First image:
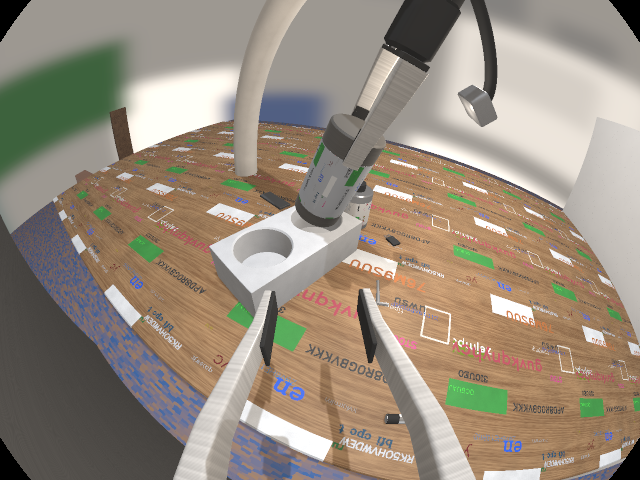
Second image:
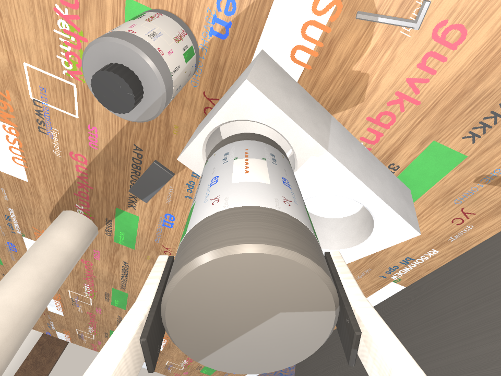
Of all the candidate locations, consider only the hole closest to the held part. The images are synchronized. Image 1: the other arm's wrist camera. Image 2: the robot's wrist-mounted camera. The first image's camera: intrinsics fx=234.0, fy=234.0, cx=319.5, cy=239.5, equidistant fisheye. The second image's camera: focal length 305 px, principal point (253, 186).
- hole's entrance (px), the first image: (316, 217)
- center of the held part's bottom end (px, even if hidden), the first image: (317, 209)
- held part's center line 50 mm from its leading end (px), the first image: (330, 183)
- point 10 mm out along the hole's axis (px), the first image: (316, 211)
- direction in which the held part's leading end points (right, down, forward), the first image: [-0.35, 0.56, 0.75]
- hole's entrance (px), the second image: (248, 162)
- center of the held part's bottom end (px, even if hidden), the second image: (247, 174)
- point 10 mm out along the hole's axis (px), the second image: (245, 170)
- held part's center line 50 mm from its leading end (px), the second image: (248, 207)
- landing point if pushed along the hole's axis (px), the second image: (251, 162)
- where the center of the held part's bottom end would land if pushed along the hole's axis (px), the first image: (316, 217)
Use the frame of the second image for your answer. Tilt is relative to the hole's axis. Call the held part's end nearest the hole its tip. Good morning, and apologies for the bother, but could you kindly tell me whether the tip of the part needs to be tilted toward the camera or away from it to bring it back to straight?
Toward
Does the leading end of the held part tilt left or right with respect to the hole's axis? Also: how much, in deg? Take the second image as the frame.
left, 8°
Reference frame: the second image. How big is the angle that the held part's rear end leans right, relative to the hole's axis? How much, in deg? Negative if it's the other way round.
+8
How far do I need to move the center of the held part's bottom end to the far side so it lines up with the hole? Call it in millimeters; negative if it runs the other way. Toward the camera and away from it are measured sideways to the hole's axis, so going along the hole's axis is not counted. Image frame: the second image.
+1
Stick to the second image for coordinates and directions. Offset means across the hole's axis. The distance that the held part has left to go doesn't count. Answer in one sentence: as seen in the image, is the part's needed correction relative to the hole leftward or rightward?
Its needed correction is leftward.
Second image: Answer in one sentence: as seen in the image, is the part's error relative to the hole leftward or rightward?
Its error is rightward.
